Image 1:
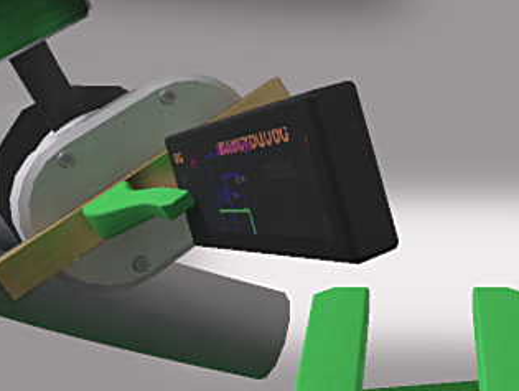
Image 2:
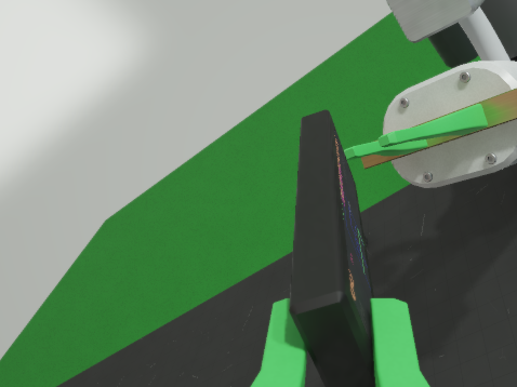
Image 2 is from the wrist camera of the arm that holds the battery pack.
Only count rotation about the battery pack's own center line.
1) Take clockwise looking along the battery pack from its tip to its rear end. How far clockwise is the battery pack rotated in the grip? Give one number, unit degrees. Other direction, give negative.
+18

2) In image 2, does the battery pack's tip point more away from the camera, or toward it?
away
